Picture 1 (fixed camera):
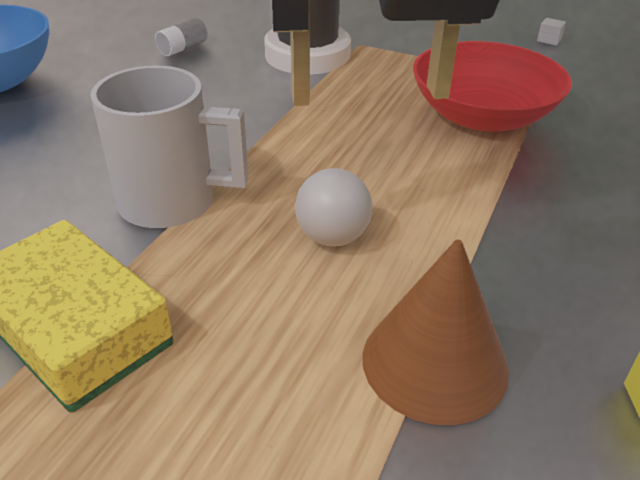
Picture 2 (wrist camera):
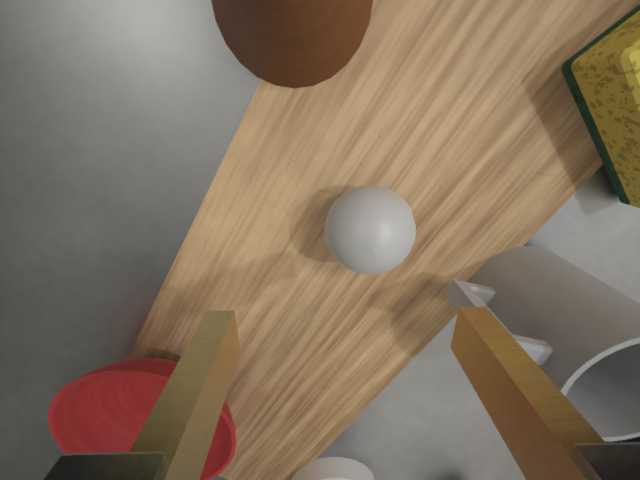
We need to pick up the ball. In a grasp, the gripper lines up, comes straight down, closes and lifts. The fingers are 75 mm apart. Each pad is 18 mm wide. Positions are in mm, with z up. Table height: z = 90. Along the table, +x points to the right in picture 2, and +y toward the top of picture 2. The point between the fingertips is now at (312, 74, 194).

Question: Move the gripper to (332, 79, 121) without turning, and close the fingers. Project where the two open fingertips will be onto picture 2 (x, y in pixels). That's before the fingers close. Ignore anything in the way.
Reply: (303, 235) and (434, 234)

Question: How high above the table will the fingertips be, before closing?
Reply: 31 mm

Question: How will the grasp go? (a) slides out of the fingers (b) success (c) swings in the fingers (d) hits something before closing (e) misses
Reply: b
